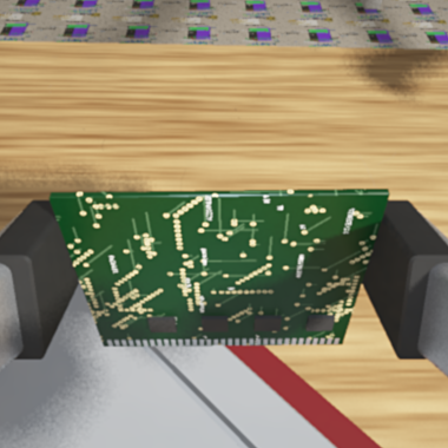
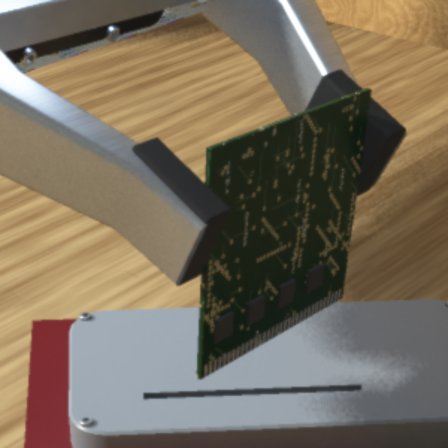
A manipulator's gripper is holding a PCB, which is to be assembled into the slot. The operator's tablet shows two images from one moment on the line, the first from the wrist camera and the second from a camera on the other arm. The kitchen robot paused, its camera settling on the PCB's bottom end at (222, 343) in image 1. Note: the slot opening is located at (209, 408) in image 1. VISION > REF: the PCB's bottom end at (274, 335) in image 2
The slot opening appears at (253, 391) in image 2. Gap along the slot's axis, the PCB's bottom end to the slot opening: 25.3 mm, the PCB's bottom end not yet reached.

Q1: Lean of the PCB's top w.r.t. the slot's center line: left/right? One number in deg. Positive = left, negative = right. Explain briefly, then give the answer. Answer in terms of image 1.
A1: Bottom at (222, 343)
50 mm back along its center line: (219, 233)
If it were straight, that would be at (231, 231)
The difference has a component of 11.1 px left
At about 4.57 px/mm, that's 11.1 / 4.57 = 2.4 mm
Its top leans asin(2.4 / 50) = 3° that way, so its bottom points right
Final answer: +3
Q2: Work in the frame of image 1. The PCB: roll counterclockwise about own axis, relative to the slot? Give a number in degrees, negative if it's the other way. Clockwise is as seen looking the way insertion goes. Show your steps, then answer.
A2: Across its bottom, its midline runs from (108, 344) to (337, 342)
Matched to the slot, that would run from (148, 277) to (315, 425)
So it's rolled about 44° counterclockwise
Final answer: +44
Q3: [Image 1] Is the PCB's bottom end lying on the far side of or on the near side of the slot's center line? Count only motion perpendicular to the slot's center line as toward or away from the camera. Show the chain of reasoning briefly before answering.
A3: Image 1: bottom at (222, 343), slot at (209, 408)
Image 2: bottom at (274, 335), slot at (253, 391)
Let g be the gap along the axis, d the offset away from image 1's camera, and s the offset to the right in image 1
s ≈ 2.7 mm
In image 1 it looks 17.3 mm out along the axis: 0.37 g + 0.93 d - 0.02 s = 17.3
In image 2 it looks 16.6 mm out along the axis: 0.83 g - 0.36 d - 0.43 s = 16.6
Solving: g = 25.2 mm, d = 8.7 mm
Final answer: far side
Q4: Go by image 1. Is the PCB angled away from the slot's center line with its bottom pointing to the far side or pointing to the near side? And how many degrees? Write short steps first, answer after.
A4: If it were straight, the PCB would be seen about 28° from end-on
It's seen about 27° from end-on
Its top leans 28 - 27 = 1° to the near side, so its bottom points to the far side
Final answer: far side, 1°
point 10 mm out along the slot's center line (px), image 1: (210, 395)
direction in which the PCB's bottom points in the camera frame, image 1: [0.02, 0.70, 0.71]
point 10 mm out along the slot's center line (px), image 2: (255, 364)
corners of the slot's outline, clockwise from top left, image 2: (143, 393), (361, 384), (364, 390), (143, 399)
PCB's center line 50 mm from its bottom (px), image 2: (290, 167)
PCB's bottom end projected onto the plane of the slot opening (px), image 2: (268, 406)
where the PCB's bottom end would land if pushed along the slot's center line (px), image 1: (220, 381)
